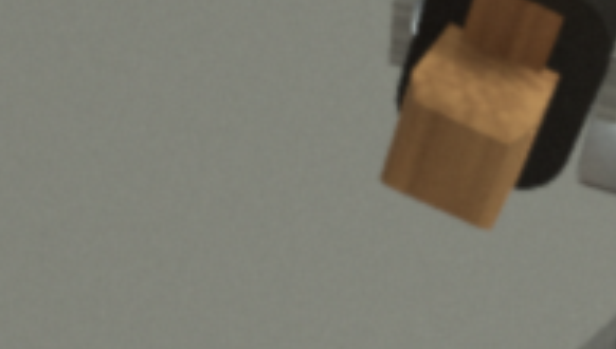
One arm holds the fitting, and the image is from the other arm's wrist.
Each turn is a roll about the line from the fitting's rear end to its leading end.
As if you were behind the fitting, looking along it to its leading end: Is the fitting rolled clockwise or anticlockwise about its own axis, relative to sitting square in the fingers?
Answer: Anticlockwise
